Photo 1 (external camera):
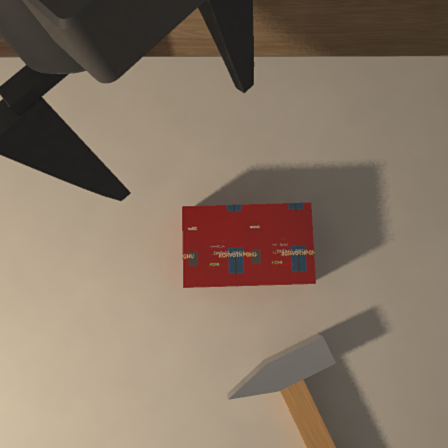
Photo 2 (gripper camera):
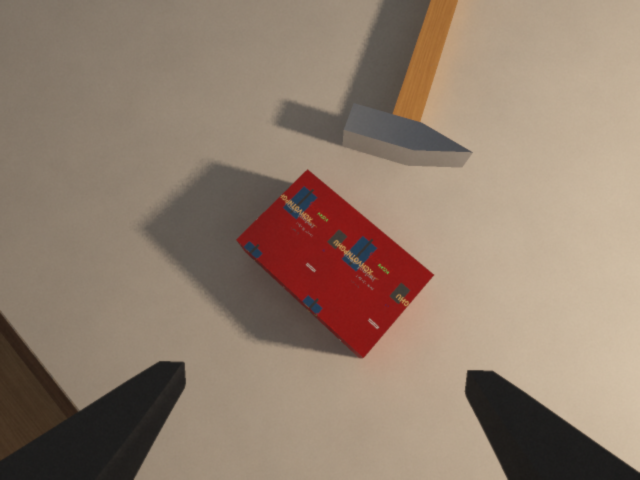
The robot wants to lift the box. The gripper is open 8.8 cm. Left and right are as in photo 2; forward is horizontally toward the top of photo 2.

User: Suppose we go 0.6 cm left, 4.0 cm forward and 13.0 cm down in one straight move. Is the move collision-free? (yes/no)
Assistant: no
